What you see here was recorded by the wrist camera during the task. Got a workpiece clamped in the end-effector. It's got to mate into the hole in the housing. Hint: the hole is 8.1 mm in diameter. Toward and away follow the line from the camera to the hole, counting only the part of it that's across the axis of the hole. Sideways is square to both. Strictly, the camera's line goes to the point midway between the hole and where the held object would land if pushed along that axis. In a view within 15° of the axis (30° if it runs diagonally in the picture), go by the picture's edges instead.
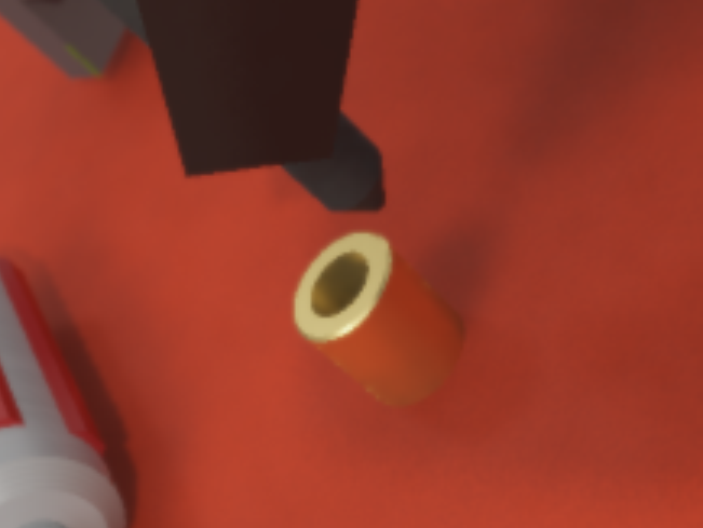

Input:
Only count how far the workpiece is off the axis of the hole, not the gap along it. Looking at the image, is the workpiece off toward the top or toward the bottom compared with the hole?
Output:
It's off toward the top of the image.
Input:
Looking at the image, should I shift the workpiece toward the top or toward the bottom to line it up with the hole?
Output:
Shift it toward the bottom of the image.
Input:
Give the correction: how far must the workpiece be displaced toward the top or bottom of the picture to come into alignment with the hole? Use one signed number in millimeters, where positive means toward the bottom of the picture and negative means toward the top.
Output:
+9 mm
